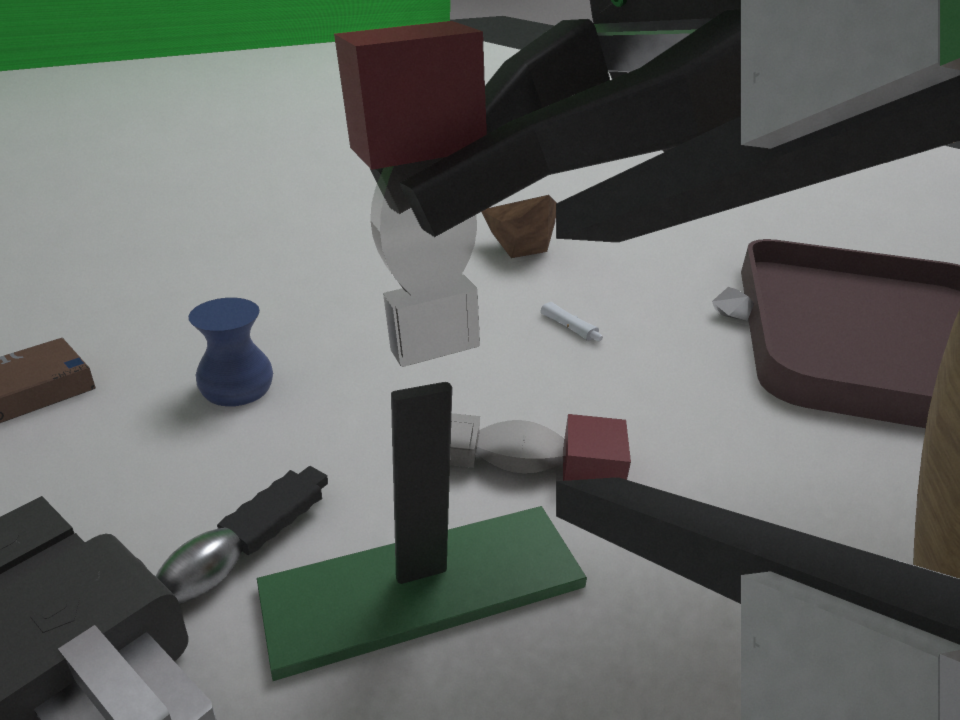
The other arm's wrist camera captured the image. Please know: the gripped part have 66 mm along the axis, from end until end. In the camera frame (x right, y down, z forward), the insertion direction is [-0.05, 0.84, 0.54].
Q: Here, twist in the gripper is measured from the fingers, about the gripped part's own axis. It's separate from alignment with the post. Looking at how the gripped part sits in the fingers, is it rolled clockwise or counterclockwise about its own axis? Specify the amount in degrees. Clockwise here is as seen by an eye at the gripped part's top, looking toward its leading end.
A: clockwise, 1°
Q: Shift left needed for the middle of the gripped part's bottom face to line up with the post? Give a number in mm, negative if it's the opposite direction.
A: 3
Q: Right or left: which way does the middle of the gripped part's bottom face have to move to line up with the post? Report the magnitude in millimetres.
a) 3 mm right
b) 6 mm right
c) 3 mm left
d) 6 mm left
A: c
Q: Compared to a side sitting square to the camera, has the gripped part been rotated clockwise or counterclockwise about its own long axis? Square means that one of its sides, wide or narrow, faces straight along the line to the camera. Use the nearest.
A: counterclockwise
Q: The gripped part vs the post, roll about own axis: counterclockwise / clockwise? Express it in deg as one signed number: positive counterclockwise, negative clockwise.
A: 2
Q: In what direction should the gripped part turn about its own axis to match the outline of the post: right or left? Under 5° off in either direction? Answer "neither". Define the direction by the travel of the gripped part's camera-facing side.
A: neither
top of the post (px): (421, 390)
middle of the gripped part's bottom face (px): (435, 348)
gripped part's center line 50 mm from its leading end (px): (415, 127)
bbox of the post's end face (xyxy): [391, 381, 451, 399]
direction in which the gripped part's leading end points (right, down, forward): [0.04, 0.83, 0.55]
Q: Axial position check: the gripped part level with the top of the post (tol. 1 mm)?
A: no
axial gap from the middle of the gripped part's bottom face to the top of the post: 11 mm
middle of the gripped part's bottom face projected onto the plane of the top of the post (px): (434, 389)
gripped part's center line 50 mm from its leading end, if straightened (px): (438, 126)
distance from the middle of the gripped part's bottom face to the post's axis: 3 mm
